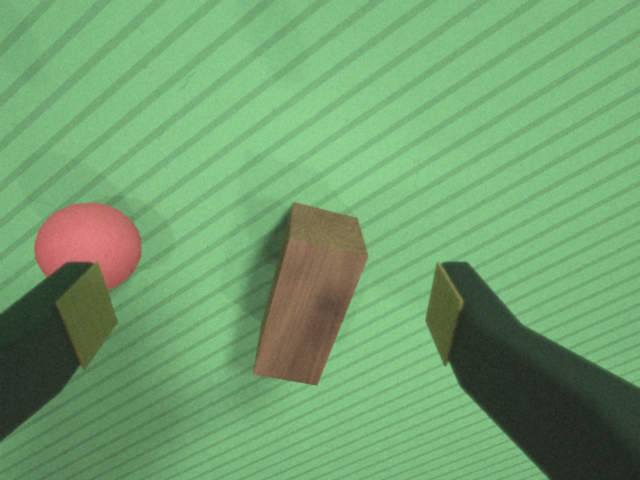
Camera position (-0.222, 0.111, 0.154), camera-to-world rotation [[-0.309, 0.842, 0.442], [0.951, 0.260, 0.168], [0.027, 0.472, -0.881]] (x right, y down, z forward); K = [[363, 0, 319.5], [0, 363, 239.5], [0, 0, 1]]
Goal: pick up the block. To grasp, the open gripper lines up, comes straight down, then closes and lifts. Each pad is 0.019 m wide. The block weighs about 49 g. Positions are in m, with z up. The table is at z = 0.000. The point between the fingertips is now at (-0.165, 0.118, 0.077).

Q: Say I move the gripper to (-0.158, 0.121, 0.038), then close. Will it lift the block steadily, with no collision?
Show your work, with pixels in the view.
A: Open fingertips: (167, 245) and (398, 246)
Their height above the table: 0.038 m
Way in: clear.
Between the pads: nothing. They close 0.003 m short of it.
Answer: No.
